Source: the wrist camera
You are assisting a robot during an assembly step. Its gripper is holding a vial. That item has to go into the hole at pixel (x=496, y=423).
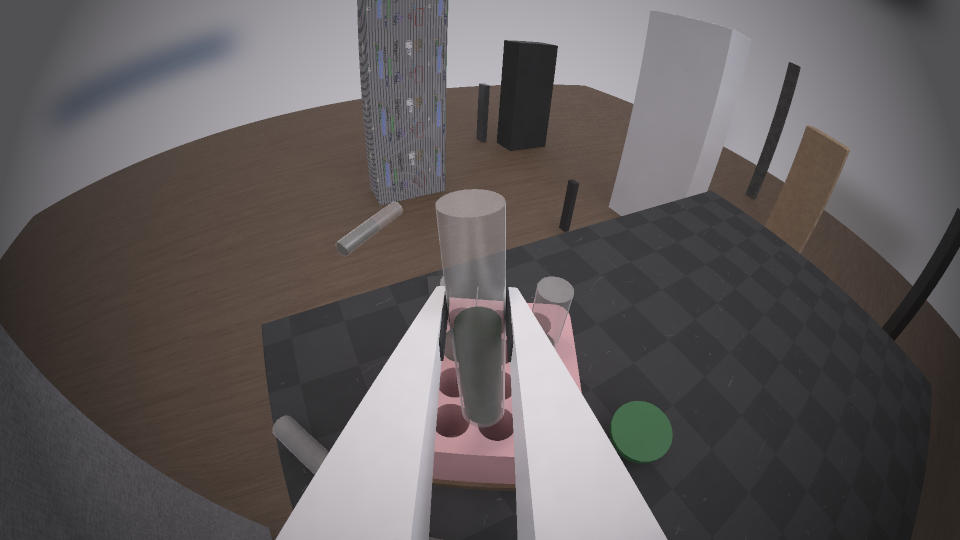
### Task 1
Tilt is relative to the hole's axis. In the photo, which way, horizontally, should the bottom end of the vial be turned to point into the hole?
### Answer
Left

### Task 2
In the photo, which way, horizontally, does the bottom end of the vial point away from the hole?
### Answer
Right

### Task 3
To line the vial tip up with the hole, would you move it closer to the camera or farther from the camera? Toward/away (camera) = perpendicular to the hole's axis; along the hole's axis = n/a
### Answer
farther

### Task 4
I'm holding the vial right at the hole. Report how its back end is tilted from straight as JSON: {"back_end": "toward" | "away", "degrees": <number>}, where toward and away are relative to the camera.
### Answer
{"back_end": "away", "degrees": 5}

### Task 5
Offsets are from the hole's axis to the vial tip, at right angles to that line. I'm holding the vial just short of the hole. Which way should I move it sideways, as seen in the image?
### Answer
Right.

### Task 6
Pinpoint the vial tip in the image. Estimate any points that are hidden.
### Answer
(483, 410)

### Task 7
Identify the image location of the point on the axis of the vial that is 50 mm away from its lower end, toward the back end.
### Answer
(478, 342)

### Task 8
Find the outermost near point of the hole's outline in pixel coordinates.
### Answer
(494, 440)

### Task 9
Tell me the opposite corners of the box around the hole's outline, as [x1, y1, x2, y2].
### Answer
[477, 407, 515, 440]

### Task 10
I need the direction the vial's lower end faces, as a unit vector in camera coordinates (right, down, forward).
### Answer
[0.04, 0.83, 0.56]

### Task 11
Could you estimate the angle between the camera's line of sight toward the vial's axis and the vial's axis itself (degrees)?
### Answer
33°

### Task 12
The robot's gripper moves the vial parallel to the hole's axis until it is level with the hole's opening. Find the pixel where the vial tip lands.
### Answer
(480, 434)

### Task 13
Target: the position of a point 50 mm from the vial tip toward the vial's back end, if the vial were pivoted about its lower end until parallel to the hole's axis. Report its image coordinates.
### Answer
(489, 353)

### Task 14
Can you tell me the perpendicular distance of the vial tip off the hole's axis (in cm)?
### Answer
1.2 cm
